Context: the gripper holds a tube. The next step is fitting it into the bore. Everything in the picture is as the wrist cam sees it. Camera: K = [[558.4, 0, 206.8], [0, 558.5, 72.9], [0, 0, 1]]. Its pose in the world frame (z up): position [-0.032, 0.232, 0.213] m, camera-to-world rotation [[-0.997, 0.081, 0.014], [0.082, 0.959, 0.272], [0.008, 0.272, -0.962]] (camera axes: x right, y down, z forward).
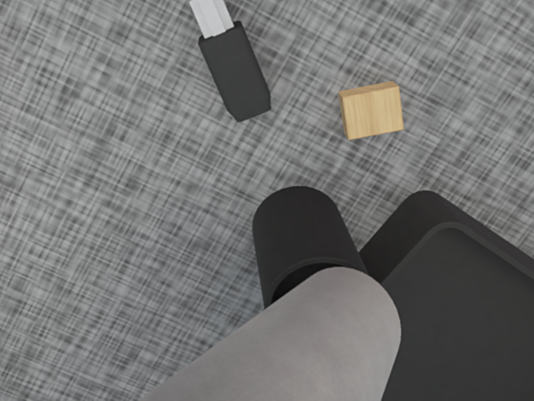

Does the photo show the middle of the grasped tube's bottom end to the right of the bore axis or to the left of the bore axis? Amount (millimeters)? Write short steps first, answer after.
Tip at (344, 322), bore at (321, 306)
Gap along the axis ≈ 11.4 mm
Pushed straight in, it lands at (336, 299)
Its miss has a component of 17.0 px to the right
Scale that way ≈ 2.94 px/mm
Offset = 17.0 / 2.94 = 5.8 mm
Answer: right, 5.8 mm

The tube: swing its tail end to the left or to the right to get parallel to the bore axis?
right

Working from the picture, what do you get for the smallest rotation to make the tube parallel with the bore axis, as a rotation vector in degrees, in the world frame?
[-26, -23, 0]

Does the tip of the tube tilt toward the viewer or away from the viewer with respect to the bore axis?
away

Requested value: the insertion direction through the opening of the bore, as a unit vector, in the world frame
[0.00, 0.00, -1.00]

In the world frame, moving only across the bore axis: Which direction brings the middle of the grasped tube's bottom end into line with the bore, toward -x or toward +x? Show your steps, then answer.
Move to the right ≈ -5.8 mm, along [-0.97, -0.24, 0.00]
Move away from the viewer ≈ 1.2 mm, along [-0.24, 0.97, 0.00]
x: -5.8 × -0.97 + 1.2 × -0.24 = 5.3 mm
Answer: +x

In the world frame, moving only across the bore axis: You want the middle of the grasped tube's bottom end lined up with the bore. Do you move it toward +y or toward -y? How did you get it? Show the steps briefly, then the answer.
Move to the right ≈ -5.8 mm, along [-0.97, -0.24, 0.00]
Move away from the viewer ≈ 1.2 mm, along [-0.24, 0.97, 0.00]
y: -5.8 × -0.24 + 1.2 × 0.97 = 2.6 mm
Answer: +y

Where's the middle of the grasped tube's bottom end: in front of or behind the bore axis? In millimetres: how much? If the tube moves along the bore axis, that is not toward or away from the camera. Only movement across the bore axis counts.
in front, 1.2 mm

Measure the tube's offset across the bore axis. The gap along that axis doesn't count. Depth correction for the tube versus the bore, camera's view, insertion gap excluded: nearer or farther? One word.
farther
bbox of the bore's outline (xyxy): [270, 262, 371, 348]
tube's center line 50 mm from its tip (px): (306, 374)
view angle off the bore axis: 40°
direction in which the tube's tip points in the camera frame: [0.41, 0.15, 0.90]
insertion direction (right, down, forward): [-0.01, -0.27, 0.96]
